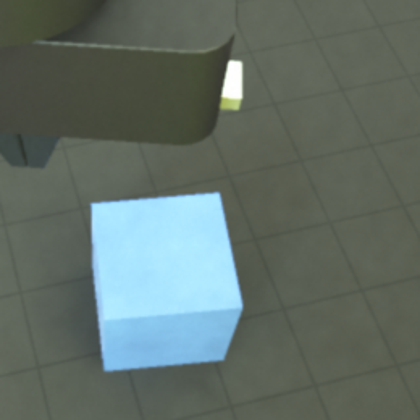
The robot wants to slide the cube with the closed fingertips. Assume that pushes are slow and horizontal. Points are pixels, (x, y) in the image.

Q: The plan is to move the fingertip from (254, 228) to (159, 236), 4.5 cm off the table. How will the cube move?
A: It slides, and turns counterclockwise by about 35° (seen from above).

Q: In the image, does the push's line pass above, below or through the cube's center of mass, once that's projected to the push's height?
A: Above it

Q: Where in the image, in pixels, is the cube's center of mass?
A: (159, 284)

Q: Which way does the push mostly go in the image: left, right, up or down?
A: left
